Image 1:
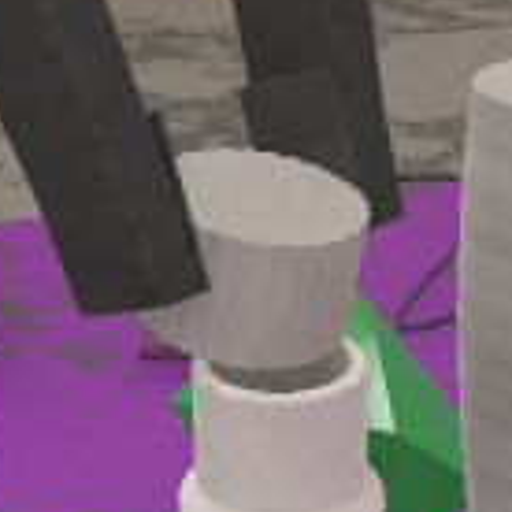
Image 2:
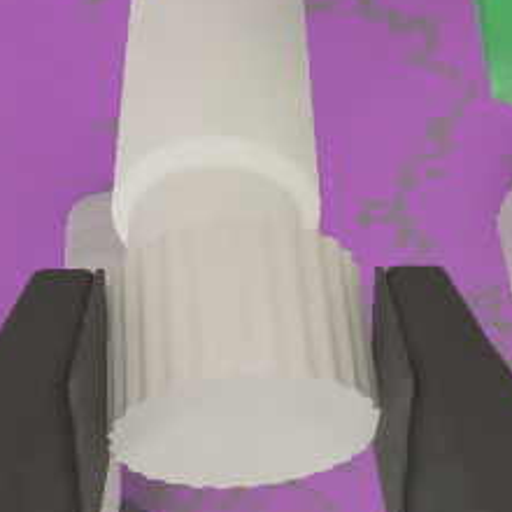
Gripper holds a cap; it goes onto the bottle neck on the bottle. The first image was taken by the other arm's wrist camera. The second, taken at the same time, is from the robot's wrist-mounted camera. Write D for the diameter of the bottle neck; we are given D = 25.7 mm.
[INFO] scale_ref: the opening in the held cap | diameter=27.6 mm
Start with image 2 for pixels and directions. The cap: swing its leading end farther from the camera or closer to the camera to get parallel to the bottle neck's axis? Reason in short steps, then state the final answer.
If it were straight, the cap would be seen about 48° from end-on
It's seen about 59° from end-on
Its back end leans 59 - 48 = 11° farther from the camera, so its leading end points closer to the camera
=> Farther

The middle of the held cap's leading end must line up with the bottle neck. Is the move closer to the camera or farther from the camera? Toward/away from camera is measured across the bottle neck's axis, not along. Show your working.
Image 2: leading end at (234, 292), bottle neck at (215, 329)
Image 1: leading end at (240, 312), bottle neck at (279, 360)
Let g be the gap along the axis, d the offset away from image 2's camera, and s the offset to the right in image 2
s ≈ 2.4 mm
In image 2 it looks -4.7 mm out along the axis: 0.77 g + 0.64 d - 0.01 s = -4.7
In image 1 it looks 7.2 mm out along the axis: 0.9 g - 0.32 d + 0.29 s = 7.2
Solving: g = 3.2 mm, d = -11.2 mm
=> Farther

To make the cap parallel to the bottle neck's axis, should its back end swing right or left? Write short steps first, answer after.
Leading end at (234, 292)
10 mm back along its center line: (239, 362)
If it were straight, that would be at (234, 354)
The difference has a component of 5.5 px right
At about 8.25 px/mm, that's 5.5 / 8.25 = 0.7 mm
Its back end leans asin(0.7 / 10) = 4° that way, so its leading end points left
=> Left
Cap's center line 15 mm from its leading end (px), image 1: (255, 224)
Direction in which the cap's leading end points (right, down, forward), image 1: [-0.13, 0.89, 0.44]
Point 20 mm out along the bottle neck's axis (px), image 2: (214, 453)
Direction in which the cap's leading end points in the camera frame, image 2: [-0.09, -0.87, 0.49]
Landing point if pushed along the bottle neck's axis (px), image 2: (233, 273)
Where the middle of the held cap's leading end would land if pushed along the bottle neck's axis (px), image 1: (241, 332)
